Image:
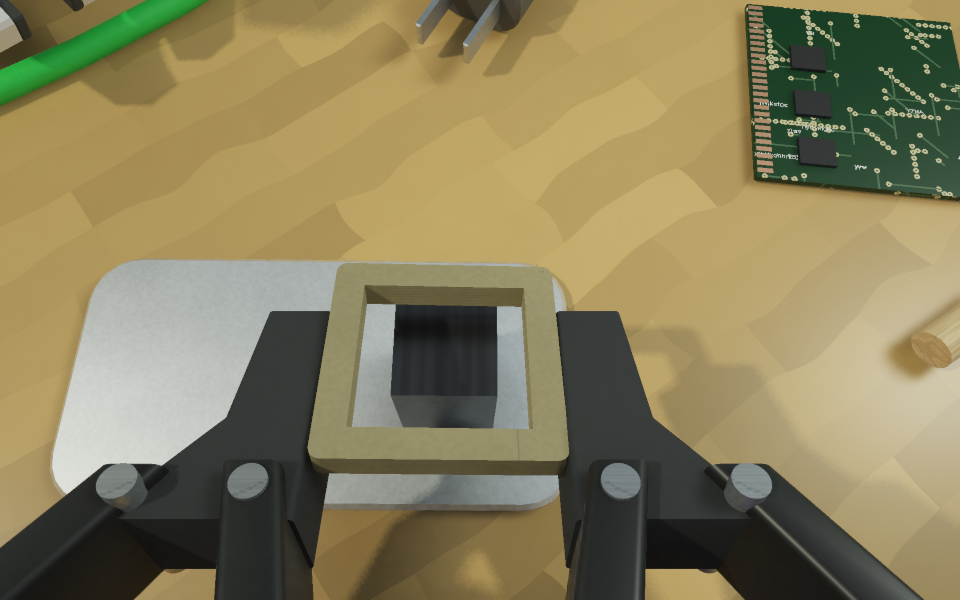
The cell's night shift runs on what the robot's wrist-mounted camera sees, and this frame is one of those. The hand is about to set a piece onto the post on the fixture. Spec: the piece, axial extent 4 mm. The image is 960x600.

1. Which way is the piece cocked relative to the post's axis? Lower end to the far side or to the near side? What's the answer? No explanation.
Near side
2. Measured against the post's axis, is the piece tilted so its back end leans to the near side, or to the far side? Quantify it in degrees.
16° to the far side
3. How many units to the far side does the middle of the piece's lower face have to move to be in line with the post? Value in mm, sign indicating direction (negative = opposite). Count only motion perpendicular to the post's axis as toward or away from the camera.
+8
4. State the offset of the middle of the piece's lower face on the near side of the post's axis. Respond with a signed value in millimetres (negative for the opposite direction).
+8
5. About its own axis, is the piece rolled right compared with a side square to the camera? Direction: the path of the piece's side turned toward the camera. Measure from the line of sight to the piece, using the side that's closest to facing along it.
No
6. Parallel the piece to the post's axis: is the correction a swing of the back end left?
Yes
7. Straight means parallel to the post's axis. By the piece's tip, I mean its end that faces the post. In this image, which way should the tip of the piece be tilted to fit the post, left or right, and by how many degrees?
Right, 4 degrees
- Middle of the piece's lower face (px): (442, 369)
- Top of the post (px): (445, 345)
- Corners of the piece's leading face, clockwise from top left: (341, 281), (547, 285), (566, 476), (311, 474)
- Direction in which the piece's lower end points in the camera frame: [-0.04, 0.64, 0.77]
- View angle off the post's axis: 20°
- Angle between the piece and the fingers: 87°
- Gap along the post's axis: 12 mm
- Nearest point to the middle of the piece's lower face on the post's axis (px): (442, 318)
